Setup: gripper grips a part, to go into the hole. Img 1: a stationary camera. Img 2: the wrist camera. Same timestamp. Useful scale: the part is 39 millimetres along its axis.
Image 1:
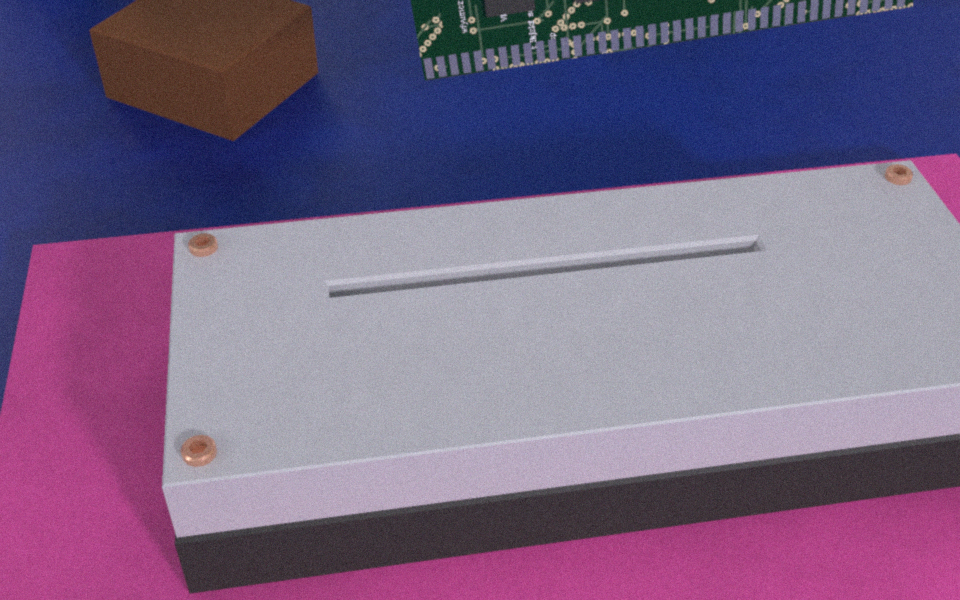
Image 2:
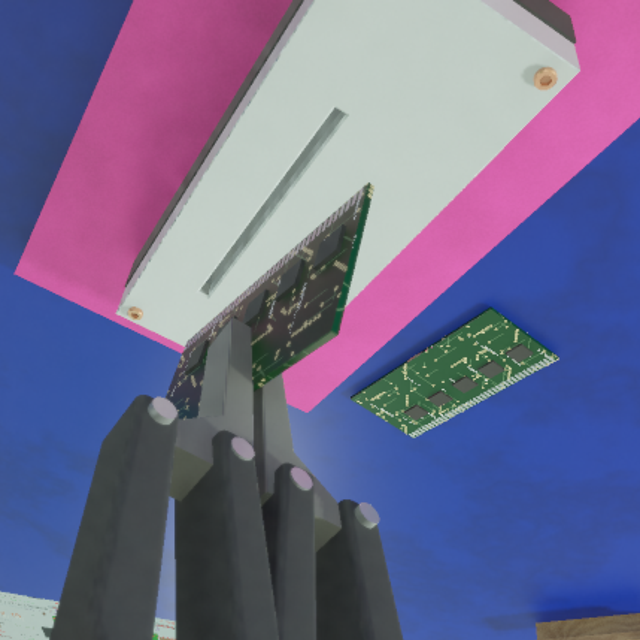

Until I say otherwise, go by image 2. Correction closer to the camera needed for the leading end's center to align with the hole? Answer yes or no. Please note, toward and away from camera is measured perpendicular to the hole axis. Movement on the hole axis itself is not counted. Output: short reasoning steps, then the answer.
Image 2: leading end at (265, 275), hole at (263, 214)
Image 1: leading end at (666, 42), hole at (549, 265)
Let g be the gap along the axis, d the offset away from image 2's camera, and s the offset to the right in image 2
s ≈ 4.2 mm
In image 2 it looks 13.7 mm out along the axis: 0.63 g + 0.78 d - 0.01 s = 13.7
In image 1 it looks 37.0 mm out along the axis: 0.76 g - 0.37 d - 0.54 s = 37.0
Solving: g = 43.2 mm, d = -17.3 mm
Answer: No
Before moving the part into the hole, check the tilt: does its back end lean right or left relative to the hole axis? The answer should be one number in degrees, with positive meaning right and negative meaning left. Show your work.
Leading end at (265, 275)
10 mm back along its center line: (255, 307)
If it were straight, that would be at (259, 305)
The difference has a component of 3.7 px left
At about 4.33 px/mm, that's 3.7 / 4.33 = 0.9 mm
Its back end leans asin(0.9 / 10) = 5° that way, so its leading end points right
Answer: -5
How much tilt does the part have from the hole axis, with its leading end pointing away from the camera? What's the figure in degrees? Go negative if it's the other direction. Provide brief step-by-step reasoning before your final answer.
If it were straight, the part would be seen about 43° from end-on
It's seen about 49° from end-on
Its back end leans 49 - 43 = 6° farther from the camera, so its leading end points closer to the camera
Answer: -6
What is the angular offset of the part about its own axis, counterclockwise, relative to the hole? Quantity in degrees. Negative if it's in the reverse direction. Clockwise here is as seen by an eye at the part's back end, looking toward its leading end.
-5
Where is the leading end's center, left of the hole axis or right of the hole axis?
Right
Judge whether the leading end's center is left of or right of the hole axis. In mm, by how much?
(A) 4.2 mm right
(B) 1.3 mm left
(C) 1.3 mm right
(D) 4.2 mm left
A
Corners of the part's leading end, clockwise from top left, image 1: (435, 74), (898, 4), (901, 9), (435, 79)
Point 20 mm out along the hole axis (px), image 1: (554, 177)
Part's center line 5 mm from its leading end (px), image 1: (666, 13)
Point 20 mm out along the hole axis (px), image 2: (252, 260)
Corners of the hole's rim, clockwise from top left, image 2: (334, 108), (345, 115), (207, 296), (198, 292)
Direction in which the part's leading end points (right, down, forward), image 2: [0.25, -0.78, 0.57]
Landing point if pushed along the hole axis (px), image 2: (288, 169)
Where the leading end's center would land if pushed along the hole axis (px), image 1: (640, 248)
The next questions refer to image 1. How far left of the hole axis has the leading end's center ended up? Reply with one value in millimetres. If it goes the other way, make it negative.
-16.4
